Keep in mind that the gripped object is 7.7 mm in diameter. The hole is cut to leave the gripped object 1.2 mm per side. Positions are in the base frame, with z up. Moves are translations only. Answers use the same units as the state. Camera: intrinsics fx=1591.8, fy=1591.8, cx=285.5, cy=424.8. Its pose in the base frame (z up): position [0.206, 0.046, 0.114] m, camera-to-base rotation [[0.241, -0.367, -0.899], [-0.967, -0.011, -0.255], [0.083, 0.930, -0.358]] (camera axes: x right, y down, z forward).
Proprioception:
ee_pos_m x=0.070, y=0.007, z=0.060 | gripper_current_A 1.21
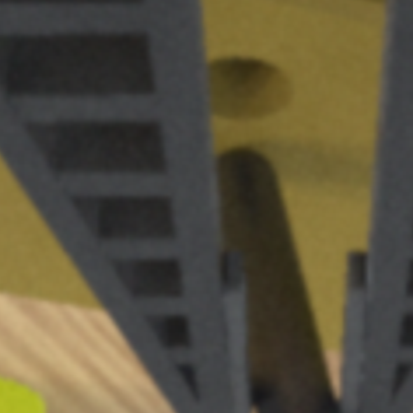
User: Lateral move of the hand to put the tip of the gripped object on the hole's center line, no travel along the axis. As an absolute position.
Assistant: x=0.081, y=0.009, z=0.060

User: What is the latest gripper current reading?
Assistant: 1.21 A

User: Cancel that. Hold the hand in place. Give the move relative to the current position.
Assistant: x=0.000, y=0.000, z=0.000
